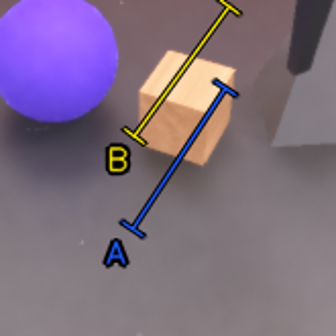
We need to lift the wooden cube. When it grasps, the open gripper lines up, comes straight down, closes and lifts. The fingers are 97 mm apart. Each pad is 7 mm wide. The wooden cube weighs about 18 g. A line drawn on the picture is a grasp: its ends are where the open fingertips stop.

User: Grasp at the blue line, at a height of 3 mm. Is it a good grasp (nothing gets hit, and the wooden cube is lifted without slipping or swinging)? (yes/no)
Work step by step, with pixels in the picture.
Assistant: Open fingertips: [132, 229] and [225, 88]
Way in: clear.
The fingers overlap it by 28 mm from their tips.
Width at the pads: 31 mm
Once gripped, the pads press on it about 5° from head-on.
Weight: about 18 g
Center of mass: [186, 107], 6 mm horizontally from the middle of where it's gripped
The pads can hold that.
Answer: yes
